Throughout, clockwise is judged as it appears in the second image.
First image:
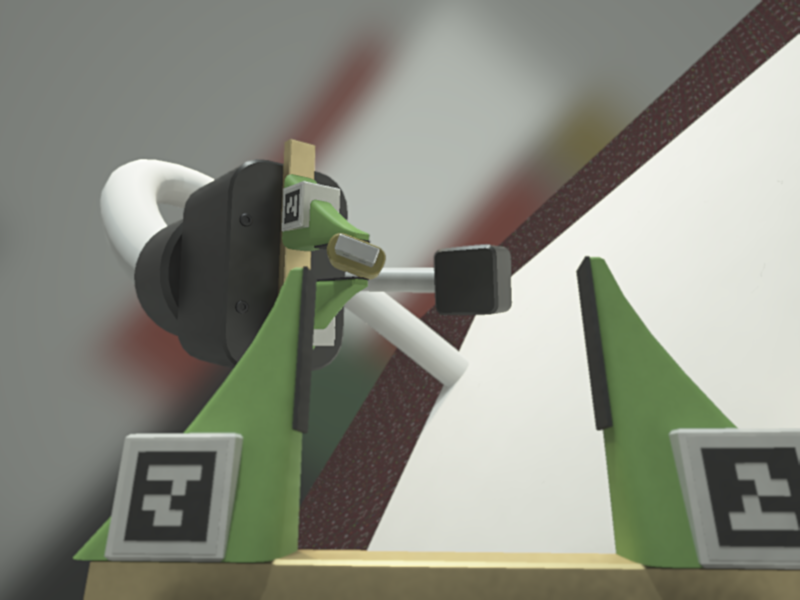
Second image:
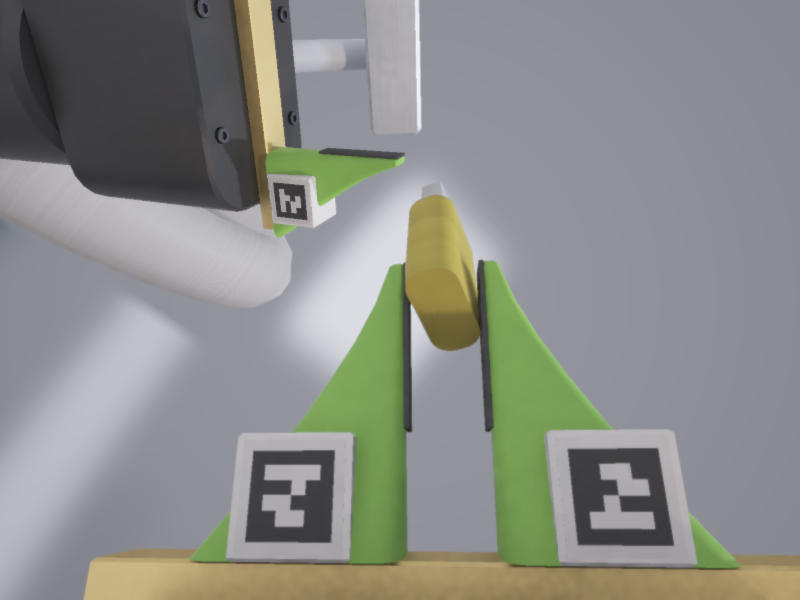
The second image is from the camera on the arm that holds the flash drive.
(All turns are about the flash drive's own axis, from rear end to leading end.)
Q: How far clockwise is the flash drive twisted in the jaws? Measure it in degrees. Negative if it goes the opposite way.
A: -18.4

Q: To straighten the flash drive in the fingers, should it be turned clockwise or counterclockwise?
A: Clockwise
